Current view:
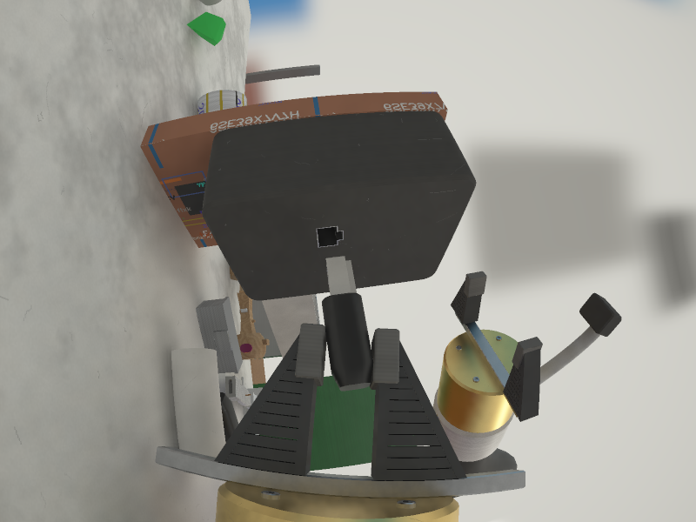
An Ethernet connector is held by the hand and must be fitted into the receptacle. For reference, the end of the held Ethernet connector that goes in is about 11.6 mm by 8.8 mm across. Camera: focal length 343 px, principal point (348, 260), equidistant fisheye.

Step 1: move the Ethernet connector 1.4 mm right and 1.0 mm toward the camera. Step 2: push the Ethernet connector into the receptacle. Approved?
Not yet. That move goes the wrong way. Shift the Ethernet connector 1.4 mm left and 1.0 mm toward the camera. Then push it straight in.
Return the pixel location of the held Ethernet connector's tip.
(335, 264)
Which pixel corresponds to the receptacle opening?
(327, 237)
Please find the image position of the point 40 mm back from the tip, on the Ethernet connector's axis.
(352, 374)
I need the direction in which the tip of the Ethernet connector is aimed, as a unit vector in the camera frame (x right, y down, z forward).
[-0.15, -0.86, 0.49]
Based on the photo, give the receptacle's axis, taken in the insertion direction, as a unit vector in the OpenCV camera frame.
[-0.15, -0.86, 0.49]
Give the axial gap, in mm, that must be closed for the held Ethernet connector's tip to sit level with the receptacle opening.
11.8 mm
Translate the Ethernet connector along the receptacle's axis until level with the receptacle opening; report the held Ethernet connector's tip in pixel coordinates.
(331, 238)
